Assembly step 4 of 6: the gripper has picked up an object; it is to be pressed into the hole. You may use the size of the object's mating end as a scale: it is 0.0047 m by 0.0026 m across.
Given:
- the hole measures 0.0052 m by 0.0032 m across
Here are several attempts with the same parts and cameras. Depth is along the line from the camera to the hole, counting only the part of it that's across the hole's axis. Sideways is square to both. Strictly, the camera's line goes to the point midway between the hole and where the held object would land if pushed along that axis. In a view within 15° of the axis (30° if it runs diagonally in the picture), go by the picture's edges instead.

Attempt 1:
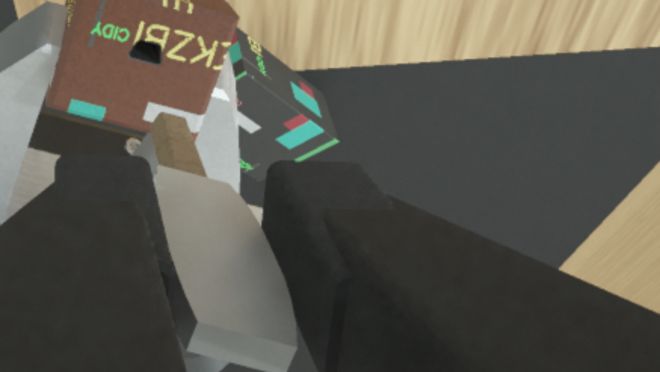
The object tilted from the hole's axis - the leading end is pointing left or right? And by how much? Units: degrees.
0°
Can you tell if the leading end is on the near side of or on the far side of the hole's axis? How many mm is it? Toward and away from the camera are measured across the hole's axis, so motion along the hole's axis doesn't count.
0 mm
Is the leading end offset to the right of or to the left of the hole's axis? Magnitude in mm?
0 mm
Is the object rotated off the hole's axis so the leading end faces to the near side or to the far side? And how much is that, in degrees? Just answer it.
0°
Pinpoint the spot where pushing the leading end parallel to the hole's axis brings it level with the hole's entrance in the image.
[147, 52]
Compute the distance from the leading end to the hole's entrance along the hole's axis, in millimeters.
25 mm

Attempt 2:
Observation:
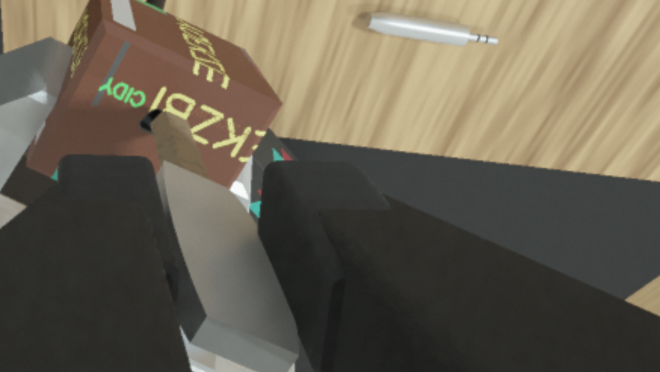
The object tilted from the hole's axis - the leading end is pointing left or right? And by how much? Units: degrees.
Left, 1°
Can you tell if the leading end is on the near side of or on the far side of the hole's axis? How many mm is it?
Near side, 1 mm
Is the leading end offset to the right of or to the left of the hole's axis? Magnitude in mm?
Right, 1 mm
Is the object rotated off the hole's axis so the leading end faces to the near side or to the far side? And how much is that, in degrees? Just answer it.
Near side, 2°
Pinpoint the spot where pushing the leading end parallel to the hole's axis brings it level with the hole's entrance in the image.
[168, 112]
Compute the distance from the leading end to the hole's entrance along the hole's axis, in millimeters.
3 mm

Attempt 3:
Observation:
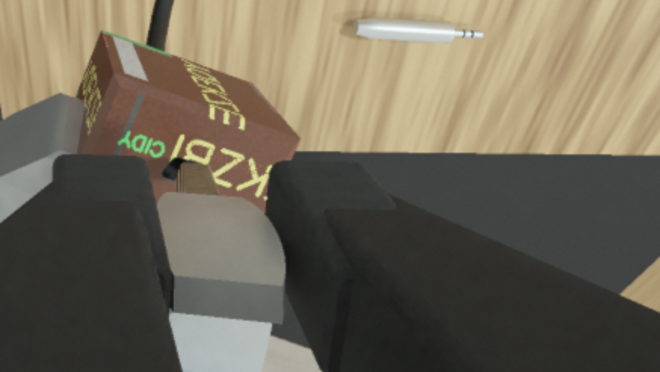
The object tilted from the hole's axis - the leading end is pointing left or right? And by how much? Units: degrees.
Right, 3°
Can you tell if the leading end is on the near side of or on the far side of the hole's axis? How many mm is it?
Near side, 1 mm
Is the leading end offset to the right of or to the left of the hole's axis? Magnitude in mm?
Right, 1 mm
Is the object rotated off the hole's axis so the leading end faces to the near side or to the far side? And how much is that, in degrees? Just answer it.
Far side, 15°
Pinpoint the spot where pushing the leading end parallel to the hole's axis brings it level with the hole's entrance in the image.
[189, 161]
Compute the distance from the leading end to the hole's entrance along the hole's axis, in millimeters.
3 mm
